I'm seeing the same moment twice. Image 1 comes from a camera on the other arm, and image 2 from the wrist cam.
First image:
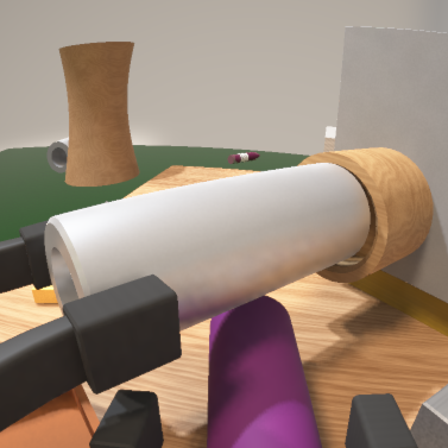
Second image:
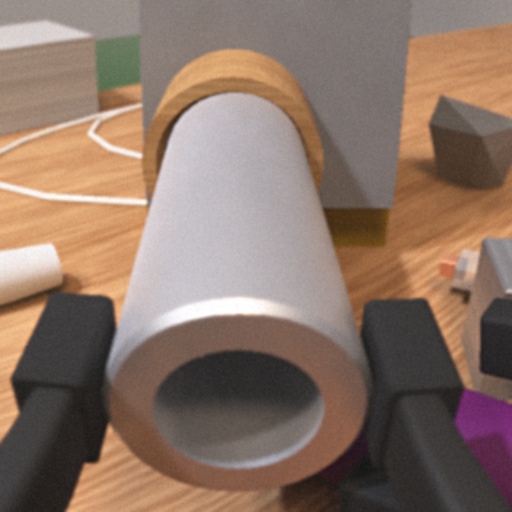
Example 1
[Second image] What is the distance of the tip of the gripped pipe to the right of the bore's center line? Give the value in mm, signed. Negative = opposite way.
1
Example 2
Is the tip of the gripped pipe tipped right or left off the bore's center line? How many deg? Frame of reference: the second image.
left, 1.1°
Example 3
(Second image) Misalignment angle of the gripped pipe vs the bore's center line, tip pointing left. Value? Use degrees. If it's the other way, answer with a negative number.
1.1
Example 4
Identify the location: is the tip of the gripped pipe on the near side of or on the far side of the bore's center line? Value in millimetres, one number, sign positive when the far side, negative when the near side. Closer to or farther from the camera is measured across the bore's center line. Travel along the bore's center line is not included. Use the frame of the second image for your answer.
-3
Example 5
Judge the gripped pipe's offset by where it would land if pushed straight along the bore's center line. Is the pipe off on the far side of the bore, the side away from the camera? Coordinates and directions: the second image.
No
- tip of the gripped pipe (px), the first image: (328, 212)
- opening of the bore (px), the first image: (330, 219)
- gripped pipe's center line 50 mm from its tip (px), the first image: (215, 245)
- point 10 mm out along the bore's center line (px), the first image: (312, 224)
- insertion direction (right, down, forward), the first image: [0.76, -0.30, 0.58]
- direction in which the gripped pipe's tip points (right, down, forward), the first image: [0.74, -0.30, 0.60]
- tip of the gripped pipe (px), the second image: (234, 158)
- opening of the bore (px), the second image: (232, 166)
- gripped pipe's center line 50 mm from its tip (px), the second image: (236, 253)
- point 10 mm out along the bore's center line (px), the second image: (231, 181)
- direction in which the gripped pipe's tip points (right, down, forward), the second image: [-0.01, -0.31, 0.95]
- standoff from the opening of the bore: 3 mm
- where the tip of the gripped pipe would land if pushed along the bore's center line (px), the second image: (235, 154)
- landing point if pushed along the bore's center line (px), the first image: (333, 211)
